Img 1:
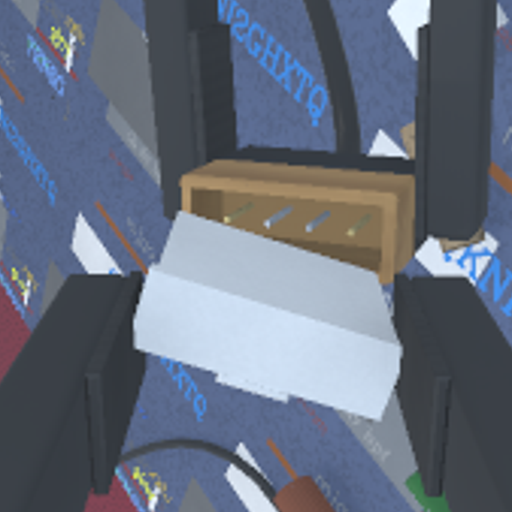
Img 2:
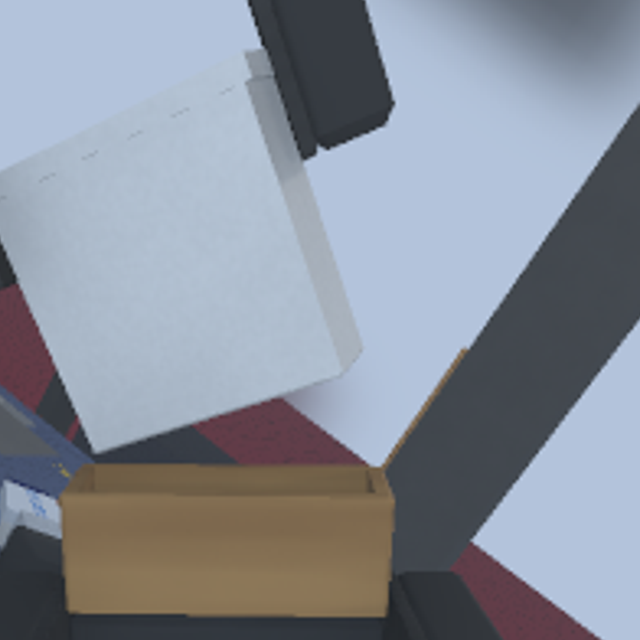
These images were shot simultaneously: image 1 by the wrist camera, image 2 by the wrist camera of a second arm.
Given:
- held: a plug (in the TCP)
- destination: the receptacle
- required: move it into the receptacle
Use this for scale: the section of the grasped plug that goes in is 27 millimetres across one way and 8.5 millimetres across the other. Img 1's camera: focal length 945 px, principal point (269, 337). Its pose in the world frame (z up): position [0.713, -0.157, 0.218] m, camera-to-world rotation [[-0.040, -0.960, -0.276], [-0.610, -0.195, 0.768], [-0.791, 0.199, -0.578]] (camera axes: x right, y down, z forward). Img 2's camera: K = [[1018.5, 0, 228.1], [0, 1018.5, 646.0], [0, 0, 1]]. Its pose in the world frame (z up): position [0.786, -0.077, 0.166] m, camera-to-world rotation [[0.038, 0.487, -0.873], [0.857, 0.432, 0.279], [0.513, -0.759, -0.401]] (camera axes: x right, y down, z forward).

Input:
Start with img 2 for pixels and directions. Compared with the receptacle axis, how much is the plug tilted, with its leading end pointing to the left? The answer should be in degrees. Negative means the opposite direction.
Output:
-21
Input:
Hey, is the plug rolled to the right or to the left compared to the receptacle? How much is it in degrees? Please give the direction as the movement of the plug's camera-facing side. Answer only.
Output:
left, 18°
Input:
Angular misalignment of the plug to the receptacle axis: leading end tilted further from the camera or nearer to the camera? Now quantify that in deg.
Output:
0°
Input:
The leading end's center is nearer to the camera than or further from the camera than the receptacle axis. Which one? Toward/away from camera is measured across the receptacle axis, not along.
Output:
further
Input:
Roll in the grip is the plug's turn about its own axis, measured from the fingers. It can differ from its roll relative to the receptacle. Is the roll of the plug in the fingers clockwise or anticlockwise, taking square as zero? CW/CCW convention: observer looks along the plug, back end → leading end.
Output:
clockwise
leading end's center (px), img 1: (268, 270)
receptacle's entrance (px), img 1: (283, 229)
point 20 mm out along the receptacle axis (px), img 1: (223, 272)
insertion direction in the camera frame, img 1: [0.36, -0.35, 0.86]
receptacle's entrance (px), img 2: (228, 479)
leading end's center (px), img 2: (226, 404)
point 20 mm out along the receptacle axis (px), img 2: (227, 258)
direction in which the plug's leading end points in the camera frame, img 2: [0.36, 0.85, 0.38]
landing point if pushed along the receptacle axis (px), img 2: (226, 469)
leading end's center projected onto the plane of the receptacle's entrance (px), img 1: (285, 257)
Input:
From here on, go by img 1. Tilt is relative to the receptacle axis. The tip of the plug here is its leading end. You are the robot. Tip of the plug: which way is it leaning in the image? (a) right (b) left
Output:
b
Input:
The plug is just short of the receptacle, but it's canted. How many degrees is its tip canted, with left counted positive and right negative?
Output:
+21°
